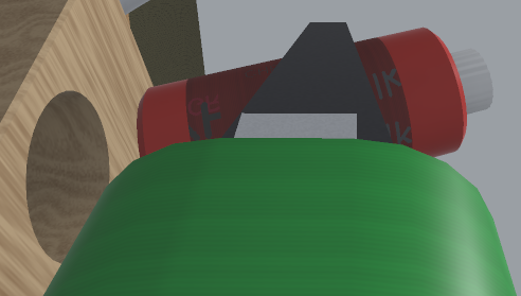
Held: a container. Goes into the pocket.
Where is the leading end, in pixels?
(157, 157)

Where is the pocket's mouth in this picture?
(74, 173)

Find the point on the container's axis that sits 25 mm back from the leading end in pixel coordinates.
(249, 134)

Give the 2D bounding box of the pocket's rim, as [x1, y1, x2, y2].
[26, 91, 109, 263]

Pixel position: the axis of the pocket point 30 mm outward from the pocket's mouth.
(193, 159)

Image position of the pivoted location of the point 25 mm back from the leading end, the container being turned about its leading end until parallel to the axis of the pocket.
(249, 146)

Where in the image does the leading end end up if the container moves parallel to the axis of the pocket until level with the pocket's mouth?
(85, 165)

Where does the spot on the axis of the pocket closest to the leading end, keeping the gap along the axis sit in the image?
(150, 164)

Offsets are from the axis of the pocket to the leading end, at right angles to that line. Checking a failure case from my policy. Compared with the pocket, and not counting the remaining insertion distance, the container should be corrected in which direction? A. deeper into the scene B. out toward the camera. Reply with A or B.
B

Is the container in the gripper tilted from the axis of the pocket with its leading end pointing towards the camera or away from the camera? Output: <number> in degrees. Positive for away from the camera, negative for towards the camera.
-4

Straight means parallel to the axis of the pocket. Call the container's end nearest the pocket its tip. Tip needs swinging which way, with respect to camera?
Away from the camera.

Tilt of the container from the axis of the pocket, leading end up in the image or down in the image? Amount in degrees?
8° down

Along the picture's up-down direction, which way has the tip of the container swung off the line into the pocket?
Downward
